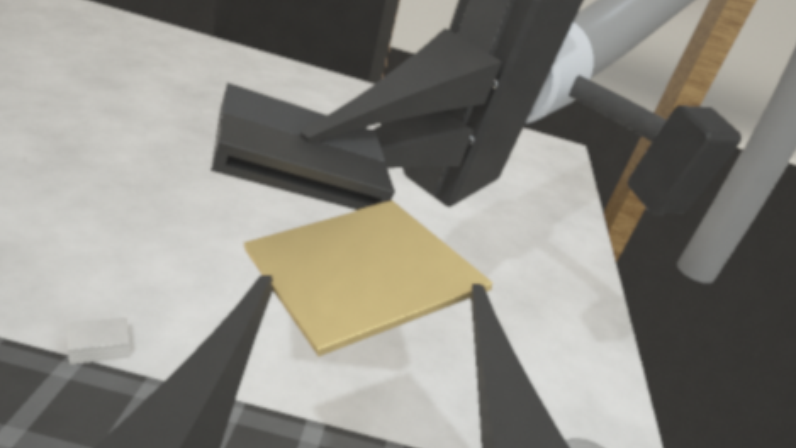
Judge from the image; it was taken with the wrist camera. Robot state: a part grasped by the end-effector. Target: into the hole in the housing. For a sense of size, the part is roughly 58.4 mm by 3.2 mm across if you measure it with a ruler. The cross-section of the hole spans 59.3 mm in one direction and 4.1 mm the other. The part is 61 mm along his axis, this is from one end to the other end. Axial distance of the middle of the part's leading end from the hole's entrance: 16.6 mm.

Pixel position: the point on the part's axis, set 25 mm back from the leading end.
(354, 257)
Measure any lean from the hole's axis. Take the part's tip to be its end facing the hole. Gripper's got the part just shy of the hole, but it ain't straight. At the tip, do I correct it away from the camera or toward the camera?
Toward
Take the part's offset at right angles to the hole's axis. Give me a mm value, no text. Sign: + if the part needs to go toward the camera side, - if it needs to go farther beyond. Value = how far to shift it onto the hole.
8
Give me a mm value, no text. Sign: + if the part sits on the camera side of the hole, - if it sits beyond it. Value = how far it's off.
-8
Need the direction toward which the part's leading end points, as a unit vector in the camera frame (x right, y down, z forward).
[-0.51, -0.49, 0.71]
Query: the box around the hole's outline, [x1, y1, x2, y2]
[224, 155, 382, 207]
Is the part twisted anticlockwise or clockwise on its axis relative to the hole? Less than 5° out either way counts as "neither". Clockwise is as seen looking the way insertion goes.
anticlockwise
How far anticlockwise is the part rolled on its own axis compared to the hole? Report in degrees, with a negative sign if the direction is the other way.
22
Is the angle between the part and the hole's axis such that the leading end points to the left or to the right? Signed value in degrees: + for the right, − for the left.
-21
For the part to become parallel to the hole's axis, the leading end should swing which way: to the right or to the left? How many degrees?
21° right
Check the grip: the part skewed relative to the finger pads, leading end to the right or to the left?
left
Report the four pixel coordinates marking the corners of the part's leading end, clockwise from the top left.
(242, 241), (392, 200), (392, 207), (244, 249)
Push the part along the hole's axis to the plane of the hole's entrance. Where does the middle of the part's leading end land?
(319, 199)
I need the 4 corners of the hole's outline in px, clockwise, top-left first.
(227, 155), (382, 198), (378, 207), (224, 165)
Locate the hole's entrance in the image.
(307, 182)
